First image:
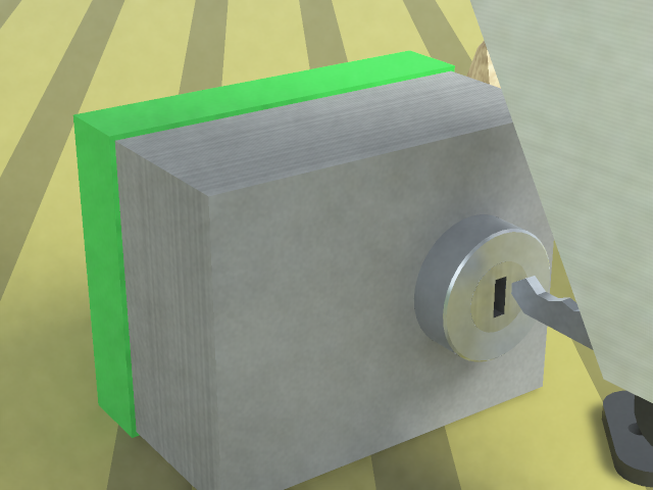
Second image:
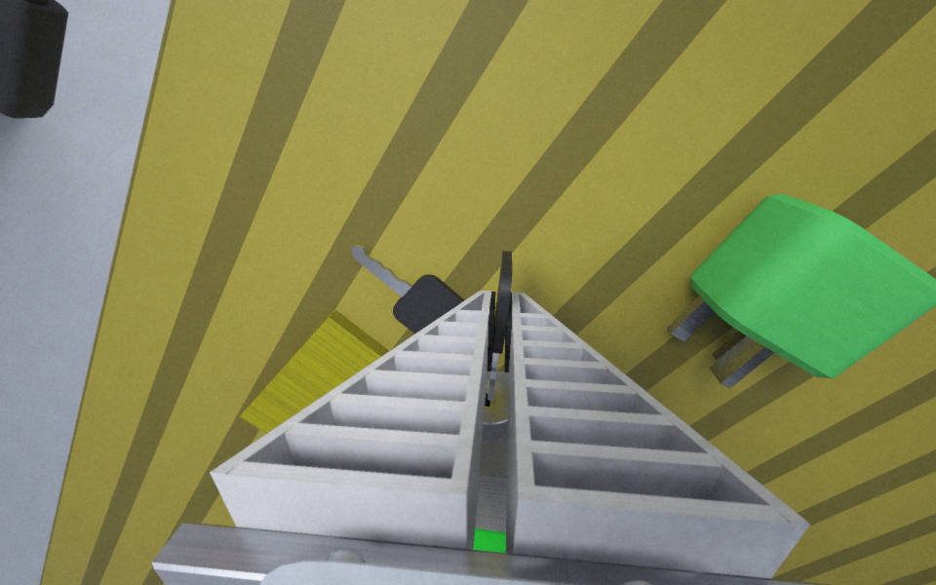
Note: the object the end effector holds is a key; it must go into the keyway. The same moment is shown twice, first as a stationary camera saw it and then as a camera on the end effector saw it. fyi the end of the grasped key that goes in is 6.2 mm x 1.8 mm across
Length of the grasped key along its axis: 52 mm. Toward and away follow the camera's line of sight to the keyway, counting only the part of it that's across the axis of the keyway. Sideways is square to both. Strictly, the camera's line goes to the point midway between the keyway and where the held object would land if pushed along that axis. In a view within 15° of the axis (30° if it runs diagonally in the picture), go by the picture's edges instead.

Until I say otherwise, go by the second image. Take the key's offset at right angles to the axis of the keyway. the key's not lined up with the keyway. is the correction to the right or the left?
to the left

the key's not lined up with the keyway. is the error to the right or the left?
to the right

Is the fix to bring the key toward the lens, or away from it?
Away from the lens, 3.8 mm.

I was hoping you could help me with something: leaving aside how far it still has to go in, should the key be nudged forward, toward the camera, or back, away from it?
back
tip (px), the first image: (516, 286)
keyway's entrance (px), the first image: (499, 297)
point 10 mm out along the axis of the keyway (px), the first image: (543, 320)
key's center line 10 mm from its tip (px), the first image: (561, 310)
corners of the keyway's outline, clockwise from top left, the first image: (495, 279), (506, 276), (504, 314), (492, 318)
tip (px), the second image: (490, 398)
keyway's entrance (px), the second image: (487, 399)
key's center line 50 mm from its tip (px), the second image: (506, 268)
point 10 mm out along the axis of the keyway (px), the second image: (489, 378)
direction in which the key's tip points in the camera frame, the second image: [-0.07, 0.88, 0.48]
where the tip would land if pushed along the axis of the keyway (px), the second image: (489, 407)
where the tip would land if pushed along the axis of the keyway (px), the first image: (496, 276)

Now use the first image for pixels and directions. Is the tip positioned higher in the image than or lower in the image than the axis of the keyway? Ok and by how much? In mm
higher, 2.6 mm

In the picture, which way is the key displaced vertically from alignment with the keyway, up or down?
Up
